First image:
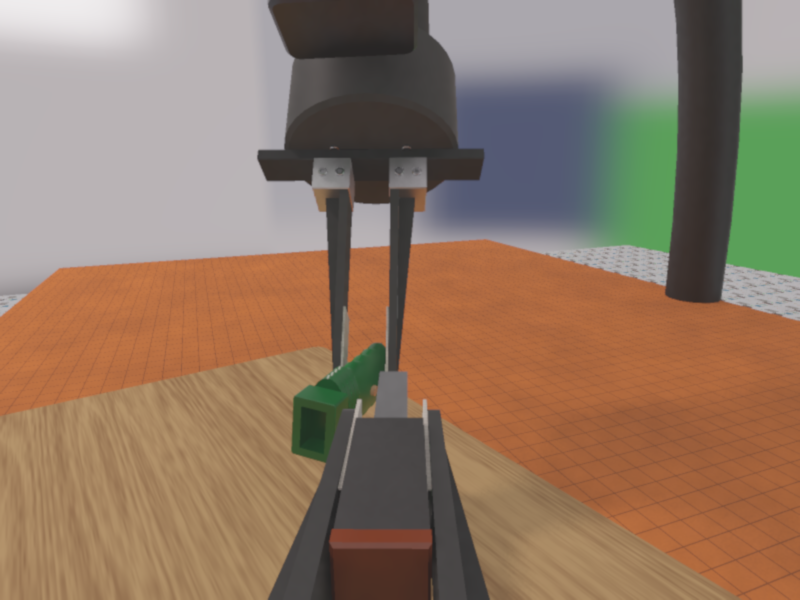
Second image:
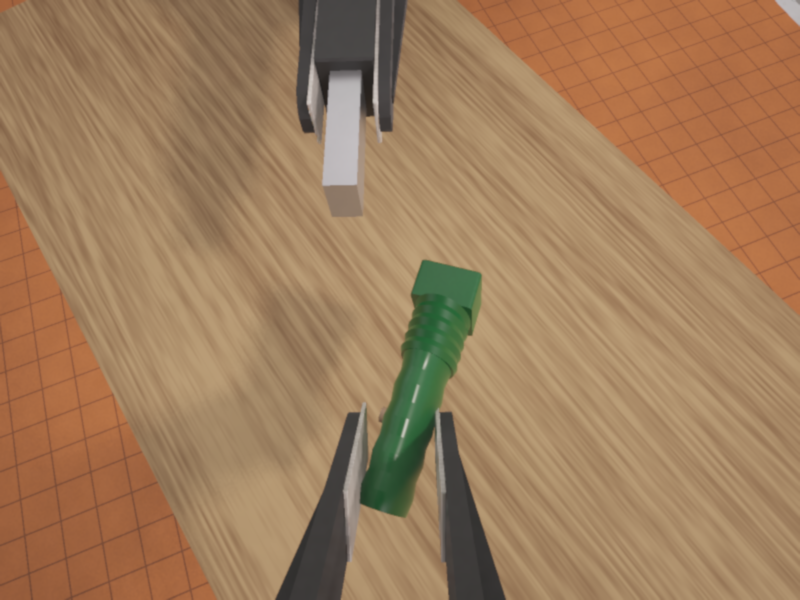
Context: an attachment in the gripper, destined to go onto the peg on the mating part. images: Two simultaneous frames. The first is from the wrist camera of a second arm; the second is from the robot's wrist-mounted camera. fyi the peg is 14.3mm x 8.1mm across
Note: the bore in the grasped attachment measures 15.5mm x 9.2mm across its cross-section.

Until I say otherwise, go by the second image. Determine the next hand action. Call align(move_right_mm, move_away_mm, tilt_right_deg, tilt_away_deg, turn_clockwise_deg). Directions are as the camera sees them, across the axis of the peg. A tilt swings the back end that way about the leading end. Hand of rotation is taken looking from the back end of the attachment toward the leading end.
align(-28.3, -18.6, 18, -2, 5)

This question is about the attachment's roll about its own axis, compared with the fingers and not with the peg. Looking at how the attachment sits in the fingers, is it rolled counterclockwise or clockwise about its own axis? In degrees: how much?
Counterclockwise, 6 degrees
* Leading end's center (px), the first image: (312, 430)
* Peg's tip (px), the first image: (393, 393)
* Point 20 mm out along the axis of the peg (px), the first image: (395, 368)
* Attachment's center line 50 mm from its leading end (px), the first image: (369, 377)
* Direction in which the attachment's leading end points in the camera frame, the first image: [-0.32, 0.22, -0.92]
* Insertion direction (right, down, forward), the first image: [-0.01, 0.26, -0.97]
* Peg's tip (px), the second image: (343, 201)
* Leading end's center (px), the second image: (453, 282)
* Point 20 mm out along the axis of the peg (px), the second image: (340, 275)
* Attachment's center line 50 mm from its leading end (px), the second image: (395, 467)
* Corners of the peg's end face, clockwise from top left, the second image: (322, 185), (356, 184), (363, 216), (331, 217)
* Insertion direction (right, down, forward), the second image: [0.00, -0.93, 0.38]
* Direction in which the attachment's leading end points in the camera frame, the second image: [0.31, -0.90, 0.32]
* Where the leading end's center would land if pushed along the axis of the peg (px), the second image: (451, 238)
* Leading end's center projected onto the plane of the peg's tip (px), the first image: (305, 452)
